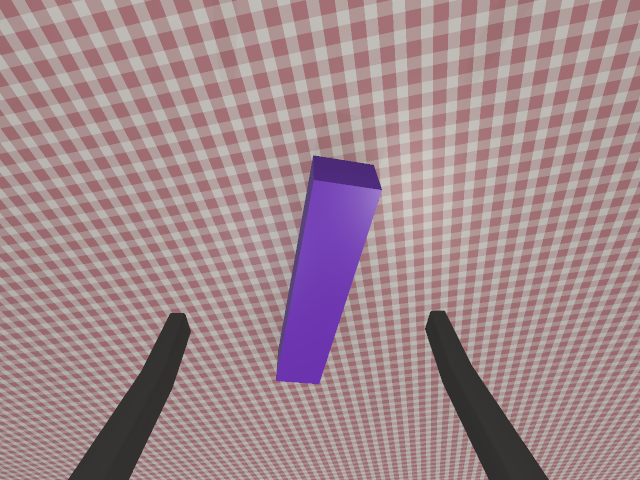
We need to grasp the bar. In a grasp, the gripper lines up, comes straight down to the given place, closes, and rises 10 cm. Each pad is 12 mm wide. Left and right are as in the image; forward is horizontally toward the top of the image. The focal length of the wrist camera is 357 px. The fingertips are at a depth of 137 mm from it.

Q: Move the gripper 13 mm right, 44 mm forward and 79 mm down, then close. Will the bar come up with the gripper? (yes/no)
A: no
